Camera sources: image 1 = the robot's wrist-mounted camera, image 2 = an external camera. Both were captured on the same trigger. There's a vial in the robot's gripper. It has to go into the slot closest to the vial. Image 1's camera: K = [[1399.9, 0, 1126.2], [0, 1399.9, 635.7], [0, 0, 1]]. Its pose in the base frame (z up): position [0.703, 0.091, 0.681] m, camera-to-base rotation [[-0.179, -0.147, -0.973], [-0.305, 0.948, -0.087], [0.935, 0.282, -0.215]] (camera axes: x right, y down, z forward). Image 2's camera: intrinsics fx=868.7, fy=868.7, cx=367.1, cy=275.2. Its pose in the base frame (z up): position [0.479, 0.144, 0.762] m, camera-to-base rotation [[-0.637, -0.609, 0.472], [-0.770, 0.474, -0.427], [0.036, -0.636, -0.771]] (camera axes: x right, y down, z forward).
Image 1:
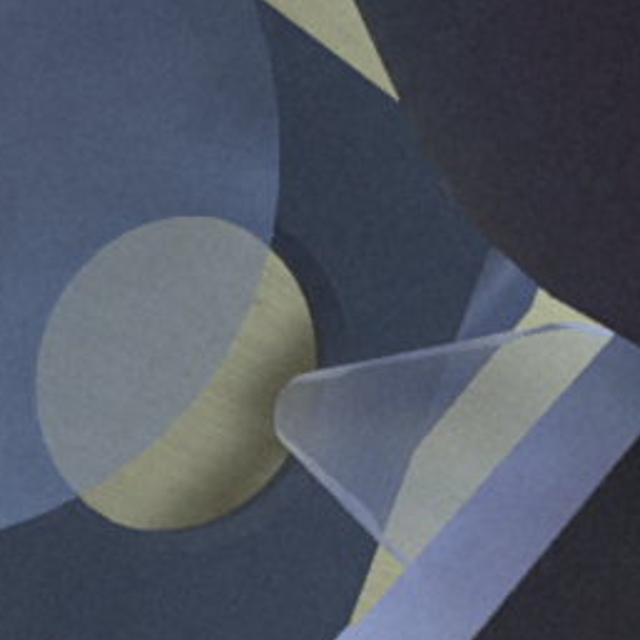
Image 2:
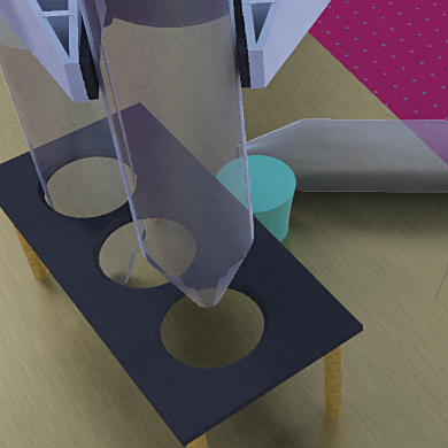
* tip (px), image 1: (307, 412)
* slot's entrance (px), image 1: (208, 382)
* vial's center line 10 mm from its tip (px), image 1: (407, 442)
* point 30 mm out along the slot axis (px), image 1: (506, 473)
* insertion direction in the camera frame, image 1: [-0.94, -0.28, 0.21]
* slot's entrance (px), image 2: (211, 322)
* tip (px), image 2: (207, 297)
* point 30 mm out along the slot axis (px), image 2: (198, 246)
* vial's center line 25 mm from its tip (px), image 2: (196, 230)
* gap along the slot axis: 10.4 mm
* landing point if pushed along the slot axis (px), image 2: (211, 321)
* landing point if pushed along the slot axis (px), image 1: (207, 381)
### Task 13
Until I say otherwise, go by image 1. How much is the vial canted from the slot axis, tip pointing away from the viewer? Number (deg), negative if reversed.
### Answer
0
